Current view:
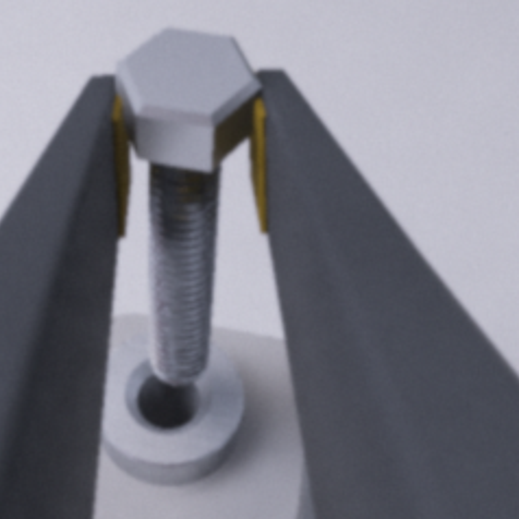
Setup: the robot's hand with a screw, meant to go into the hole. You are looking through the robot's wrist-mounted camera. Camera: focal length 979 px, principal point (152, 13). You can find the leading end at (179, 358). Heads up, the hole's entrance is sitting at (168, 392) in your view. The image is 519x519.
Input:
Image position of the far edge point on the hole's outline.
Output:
(167, 364)
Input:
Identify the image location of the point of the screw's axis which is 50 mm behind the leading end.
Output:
(185, 160)
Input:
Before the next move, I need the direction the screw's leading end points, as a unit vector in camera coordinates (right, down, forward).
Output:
[0.00, 0.75, 0.66]
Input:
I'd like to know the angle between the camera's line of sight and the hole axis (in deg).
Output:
30.8 deg
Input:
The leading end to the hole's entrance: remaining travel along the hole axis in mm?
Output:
9.0 mm
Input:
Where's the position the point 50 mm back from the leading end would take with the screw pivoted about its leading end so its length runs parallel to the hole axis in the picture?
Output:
(175, 144)
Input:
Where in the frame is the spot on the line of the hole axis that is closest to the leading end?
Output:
(167, 362)
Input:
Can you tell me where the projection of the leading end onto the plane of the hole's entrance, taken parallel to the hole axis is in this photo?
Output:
(179, 388)
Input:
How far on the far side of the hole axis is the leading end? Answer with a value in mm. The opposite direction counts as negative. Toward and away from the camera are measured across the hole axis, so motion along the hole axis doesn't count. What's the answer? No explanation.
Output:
0.7
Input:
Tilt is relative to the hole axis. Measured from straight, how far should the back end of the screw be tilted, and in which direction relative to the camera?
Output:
3.4°, away from the camera
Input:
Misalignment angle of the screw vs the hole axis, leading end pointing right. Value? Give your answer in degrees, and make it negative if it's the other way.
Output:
-1.4
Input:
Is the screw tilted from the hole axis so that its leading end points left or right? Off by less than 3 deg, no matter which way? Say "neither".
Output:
neither
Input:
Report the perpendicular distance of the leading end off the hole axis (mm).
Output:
2.1 mm
